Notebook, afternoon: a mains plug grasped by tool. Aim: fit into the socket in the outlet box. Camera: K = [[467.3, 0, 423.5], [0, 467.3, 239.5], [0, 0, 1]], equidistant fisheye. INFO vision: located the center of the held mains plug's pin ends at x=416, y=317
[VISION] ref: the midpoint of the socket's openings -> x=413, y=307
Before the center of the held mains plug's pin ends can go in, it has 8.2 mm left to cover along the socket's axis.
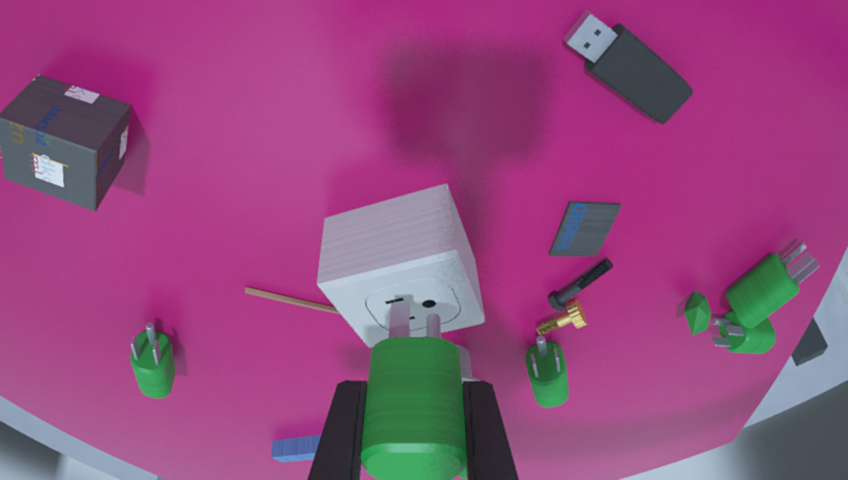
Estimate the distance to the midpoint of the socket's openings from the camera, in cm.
17.1 cm
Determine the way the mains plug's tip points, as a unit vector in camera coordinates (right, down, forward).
[0.00, -0.59, 0.81]
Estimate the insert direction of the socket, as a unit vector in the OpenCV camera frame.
[-0.06, -0.73, 0.68]
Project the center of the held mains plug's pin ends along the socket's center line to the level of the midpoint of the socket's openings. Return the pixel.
x=415, y=298
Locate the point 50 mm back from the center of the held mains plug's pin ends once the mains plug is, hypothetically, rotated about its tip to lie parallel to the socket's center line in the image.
x=424, y=458
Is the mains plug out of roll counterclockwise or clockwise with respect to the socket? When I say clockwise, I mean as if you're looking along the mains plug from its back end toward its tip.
Clockwise
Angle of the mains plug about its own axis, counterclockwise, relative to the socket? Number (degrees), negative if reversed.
-18
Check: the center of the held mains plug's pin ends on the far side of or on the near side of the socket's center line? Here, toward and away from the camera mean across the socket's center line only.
Near side
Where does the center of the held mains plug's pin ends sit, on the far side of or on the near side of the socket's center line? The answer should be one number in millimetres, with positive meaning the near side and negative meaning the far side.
+6
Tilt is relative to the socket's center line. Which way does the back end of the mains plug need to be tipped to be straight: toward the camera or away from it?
The back end needs to be tipped away from the camera.
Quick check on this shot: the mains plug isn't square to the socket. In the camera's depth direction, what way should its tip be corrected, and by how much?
Toward the camera, 11°
